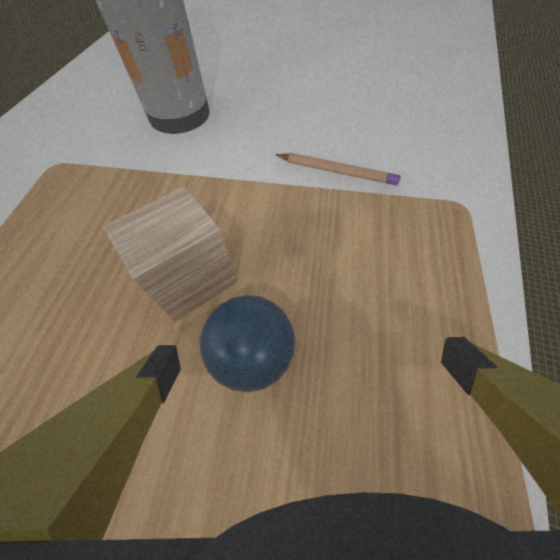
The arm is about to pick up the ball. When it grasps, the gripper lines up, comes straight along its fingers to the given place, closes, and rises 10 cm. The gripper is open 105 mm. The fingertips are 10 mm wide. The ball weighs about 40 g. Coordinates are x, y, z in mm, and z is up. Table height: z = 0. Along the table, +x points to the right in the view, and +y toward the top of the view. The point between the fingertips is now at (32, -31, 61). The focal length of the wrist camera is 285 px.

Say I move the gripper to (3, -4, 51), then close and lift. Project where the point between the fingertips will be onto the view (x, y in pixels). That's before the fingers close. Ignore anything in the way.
(245, 303)

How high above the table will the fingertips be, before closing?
51 mm

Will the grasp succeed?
No.
